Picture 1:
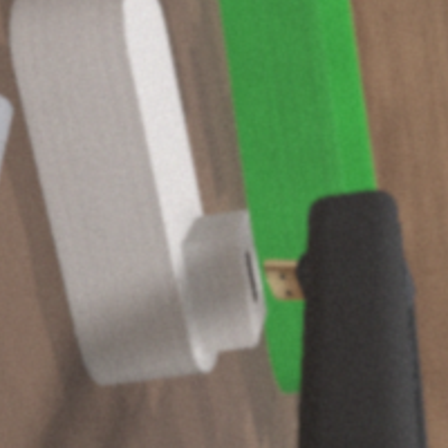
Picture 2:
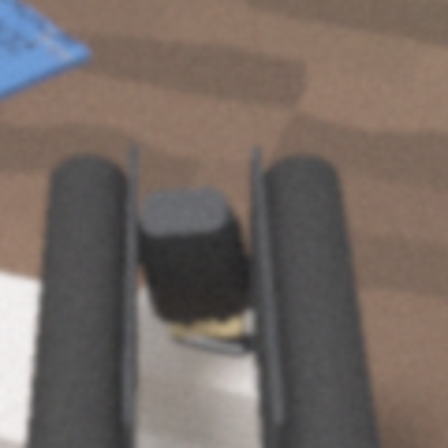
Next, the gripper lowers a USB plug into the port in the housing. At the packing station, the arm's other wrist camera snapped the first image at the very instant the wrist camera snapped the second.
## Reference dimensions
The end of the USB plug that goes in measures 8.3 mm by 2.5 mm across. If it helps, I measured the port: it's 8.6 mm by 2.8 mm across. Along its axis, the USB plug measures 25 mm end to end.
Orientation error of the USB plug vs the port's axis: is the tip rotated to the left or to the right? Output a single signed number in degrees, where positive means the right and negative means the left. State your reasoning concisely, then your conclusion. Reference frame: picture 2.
Tip at x=208, y=326
20 mm back along its center line: x=189, y=236
If it were straight, that would be at x=211, y=179
The difference has a component of 20.5 px to the left
At about 10.06 px/mm, that's 20.5 / 10.06 = 2.0 mm
Its rear end leans asin(2.0 / 20) = 6° that way, so its tip points to the right
So: 6

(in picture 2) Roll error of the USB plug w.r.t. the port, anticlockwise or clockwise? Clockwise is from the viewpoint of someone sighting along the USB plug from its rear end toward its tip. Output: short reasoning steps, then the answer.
Across its tip, its midline runs from x=170, y=329 to x=246, y=324
Matched to the port, that would run from x=171, y=318 to x=244, y=335
So it's rolled about 18° anticlockwise
So: anticlockwise

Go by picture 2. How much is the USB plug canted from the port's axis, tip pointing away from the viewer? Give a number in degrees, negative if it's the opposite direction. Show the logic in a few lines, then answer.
If it were straight, the USB plug would be seen about 47° from end-on
It's seen about 26° from end-on
Its rear end leans 47 - 26 = 21° toward the viewer, so its tip points away from the viewer
So: 21

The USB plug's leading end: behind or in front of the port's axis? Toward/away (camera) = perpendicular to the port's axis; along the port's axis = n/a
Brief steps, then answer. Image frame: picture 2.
Picture 2: tip at x=208, y=326, port at x=213, y=337
Picture 1: tip at x=271, y=279, port at x=251, y=276
Let g be the gap along the axis, d the offset away from picture 2's camera, and s the offset to the right in picture 2
s ≈ -0.6 mm
In picture 2 it looks 1.1 mm out along the axis: 0.72 g + 0.69 d = 1.1
In picture 1 it looks 3.4 mm out along the axis: 0.98 g + 0.16 d + 0.12 s = 3.4
Solving: g = 4.0 mm, d = -2.5 mm
So: in front

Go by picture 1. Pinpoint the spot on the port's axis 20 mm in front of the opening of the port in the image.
x=364, y=261

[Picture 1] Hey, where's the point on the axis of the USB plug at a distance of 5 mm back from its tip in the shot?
x=297, y=280

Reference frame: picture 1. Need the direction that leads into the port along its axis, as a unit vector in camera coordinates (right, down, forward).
[-0.99, 0.14, 0.09]

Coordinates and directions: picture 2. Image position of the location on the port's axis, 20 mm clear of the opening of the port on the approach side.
x=216, y=194

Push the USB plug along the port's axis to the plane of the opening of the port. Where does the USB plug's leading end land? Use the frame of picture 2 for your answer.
x=207, y=353

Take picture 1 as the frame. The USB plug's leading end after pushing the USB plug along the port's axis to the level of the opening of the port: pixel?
x=249, y=282
